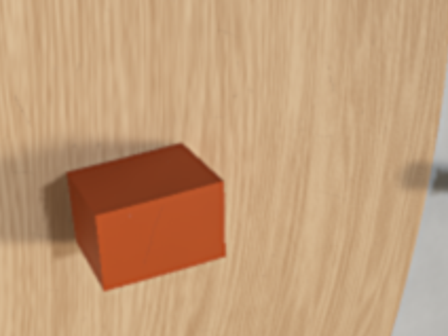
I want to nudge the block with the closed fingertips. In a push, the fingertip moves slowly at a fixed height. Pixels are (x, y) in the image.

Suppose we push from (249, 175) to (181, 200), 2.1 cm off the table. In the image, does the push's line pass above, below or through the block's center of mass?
Through it

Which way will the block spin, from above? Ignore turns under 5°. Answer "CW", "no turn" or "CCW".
no turn
